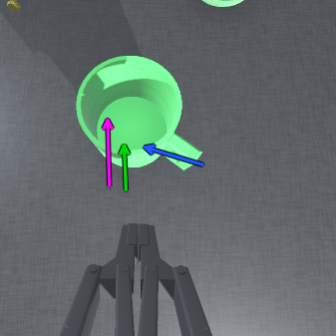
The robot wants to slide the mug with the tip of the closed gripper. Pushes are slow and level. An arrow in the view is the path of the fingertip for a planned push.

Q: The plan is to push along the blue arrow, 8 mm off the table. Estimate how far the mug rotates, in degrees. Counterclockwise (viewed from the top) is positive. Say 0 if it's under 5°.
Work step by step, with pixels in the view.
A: The push goes from (202, 164) to (145, 147).
In the view, it goes mostly left.
The center of mass is at (135, 124). Projected to the push's height, it's at (136, 131).
The push's line passes below the center of mass.
Pushing left, below the center of mass, turns it clockwise.
Answer: -26
